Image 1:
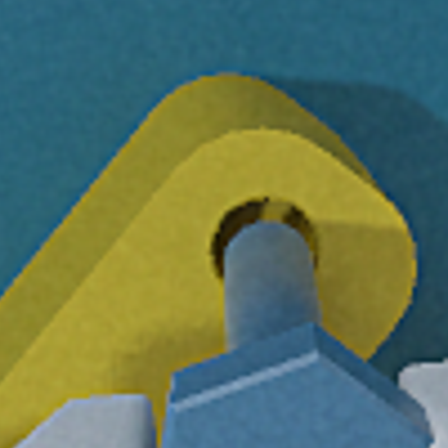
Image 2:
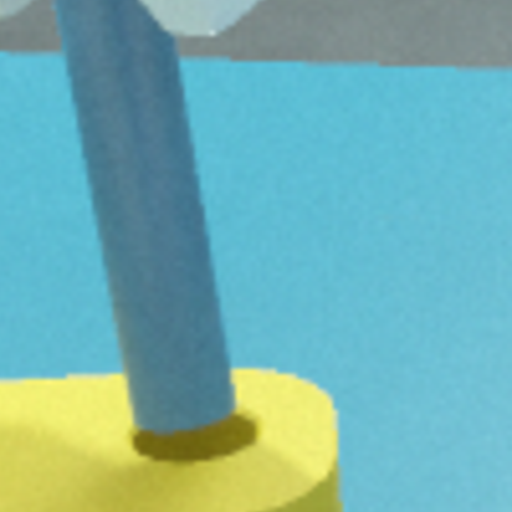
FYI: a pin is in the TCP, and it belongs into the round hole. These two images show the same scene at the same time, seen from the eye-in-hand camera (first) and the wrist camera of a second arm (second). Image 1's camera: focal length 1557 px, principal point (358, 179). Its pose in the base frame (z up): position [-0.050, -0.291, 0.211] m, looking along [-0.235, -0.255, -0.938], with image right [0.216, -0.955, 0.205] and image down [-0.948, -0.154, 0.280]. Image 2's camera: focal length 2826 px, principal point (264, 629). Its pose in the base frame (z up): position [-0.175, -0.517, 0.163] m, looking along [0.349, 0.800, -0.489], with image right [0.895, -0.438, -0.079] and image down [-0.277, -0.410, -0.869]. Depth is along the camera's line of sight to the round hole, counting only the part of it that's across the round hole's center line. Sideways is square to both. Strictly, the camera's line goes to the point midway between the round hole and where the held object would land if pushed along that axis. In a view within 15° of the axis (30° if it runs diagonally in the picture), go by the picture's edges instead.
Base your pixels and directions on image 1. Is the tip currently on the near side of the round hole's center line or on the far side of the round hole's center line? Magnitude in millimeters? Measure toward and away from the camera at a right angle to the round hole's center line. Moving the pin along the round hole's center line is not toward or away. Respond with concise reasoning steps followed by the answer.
Image 1: tip at (267, 262), round hole at (265, 249)
Image 2: tip at (184, 411), round hole at (195, 431)
Let g be the gap along the axis, d the offset away from image 1's camera, and s the offset to the right in image 1
s ≈ -0.4 mm
In image 1 it looks 1.3 mm out along the axis: 0.35 g + 0.93 d = 1.3
In image 2 it looks 1.7 mm out along the axis: 0.91 g - 0.36 d - 0.23 s = 1.7
Solving: g = 2.0 mm, d = 0.6 mm
Final answer: 0.6 mm to the far side
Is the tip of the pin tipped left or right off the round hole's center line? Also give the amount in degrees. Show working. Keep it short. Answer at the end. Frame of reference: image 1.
Tip at (267, 262)
30 mm back along its center line: (280, 389)
If it were straight, that would be at (323, 385)
The difference has a component of 41.2 px left
At about 12.45 px/mm, that's 41.2 / 12.45 = 3.3 mm
Its tail end leans asin(3.3 / 30) = 6° that way, so its tip points right
Final answer: 6° right
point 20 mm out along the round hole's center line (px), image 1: (299, 322)
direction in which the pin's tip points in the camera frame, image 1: [-0.09, -0.29, 0.95]
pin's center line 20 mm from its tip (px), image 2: (142, 173)
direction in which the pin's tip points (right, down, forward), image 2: [0.16, 0.90, 0.41]
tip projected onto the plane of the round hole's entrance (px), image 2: (187, 434)
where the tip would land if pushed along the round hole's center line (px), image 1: (264, 256)
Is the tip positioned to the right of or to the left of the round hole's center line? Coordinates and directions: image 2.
left
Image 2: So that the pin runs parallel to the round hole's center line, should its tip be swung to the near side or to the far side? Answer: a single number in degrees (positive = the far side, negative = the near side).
5
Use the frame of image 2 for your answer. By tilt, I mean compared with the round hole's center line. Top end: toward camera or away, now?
away
